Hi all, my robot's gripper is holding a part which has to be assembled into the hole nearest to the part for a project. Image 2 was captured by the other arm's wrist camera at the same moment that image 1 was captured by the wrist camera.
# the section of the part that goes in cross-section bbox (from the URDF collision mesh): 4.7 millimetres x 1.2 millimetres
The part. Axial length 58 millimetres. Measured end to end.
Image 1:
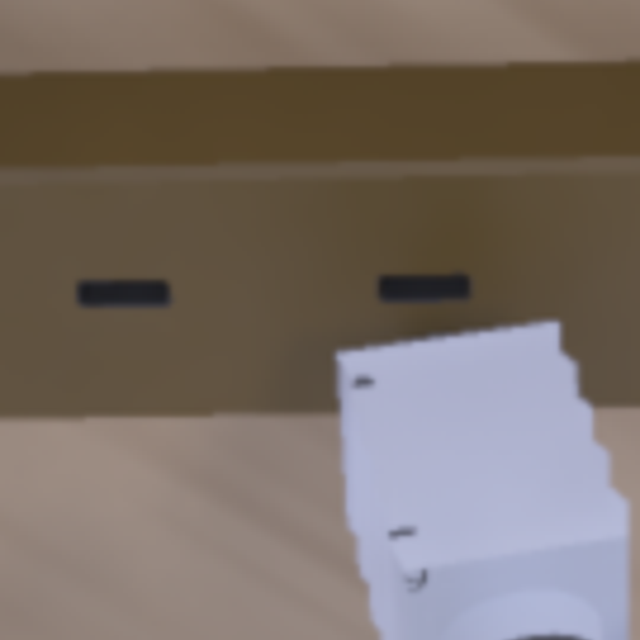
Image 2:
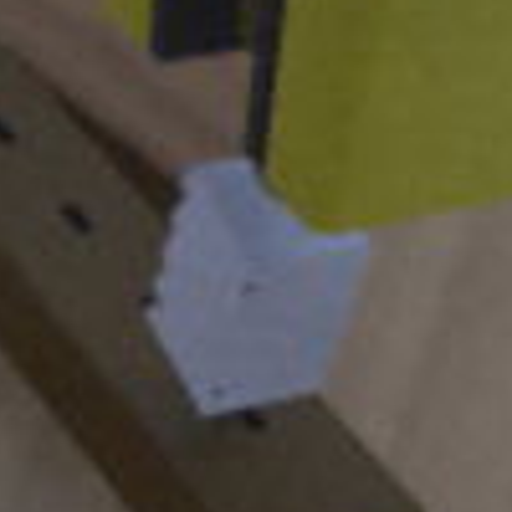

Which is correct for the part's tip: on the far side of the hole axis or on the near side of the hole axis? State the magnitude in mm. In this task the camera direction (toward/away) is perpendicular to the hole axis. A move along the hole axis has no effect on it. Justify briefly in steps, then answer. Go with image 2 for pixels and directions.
Image 2: tip at (215, 415), hole at (246, 412)
Image 1: tip at (424, 338), hole at (424, 288)
Let g be the gap along the axis, d the offset away from image 2's camera, and s the offset to the right in image 2
s ≈ -2.8 mm
In image 2 it looks -0.6 mm out along the axis: 0.82 g + 0.57 d = -0.6
In image 1 it looks 0.3 mm across the axis (right is positive): -0.9 d + 0.43 s = 0.3
Solving: g = 0.4 mm, d = -1.7 mm
=> 1.7 mm to the near side

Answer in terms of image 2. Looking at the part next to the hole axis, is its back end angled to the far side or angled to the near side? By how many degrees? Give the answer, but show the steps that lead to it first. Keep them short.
If it were straight, the part would be seen about 55° from end-on
It's seen about 44° from end-on
Its back end leans 55 - 44 = 11° to the near side, so its tip points to the far side
=> 11 degrees to the near side

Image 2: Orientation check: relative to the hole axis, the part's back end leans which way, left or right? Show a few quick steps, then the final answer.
Tip at (215, 415)
20 mm back along its center line: (265, 256)
If it were straight, that would be at (237, 222)
The difference has a component of 31.2 px right
At about 11.66 px/mm, that's 31.2 / 11.66 = 2.7 mm
Its back end leans asin(2.7 / 20) = 8° that way, so its tip points left
=> right
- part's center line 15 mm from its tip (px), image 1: (475, 501)
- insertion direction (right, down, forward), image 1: [0.00, -0.53, 0.84]
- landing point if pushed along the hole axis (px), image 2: (215, 419)
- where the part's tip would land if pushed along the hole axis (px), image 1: (425, 333)

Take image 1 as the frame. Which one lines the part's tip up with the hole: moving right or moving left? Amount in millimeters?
0.3 mm left

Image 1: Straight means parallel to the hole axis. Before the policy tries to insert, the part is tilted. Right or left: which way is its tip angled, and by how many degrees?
Left, 13 degrees

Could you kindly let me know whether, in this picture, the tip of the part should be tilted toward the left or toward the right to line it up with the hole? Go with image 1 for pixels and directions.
The tip should be tilted toward the right.

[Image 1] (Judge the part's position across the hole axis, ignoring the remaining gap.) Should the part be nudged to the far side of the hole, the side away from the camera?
No
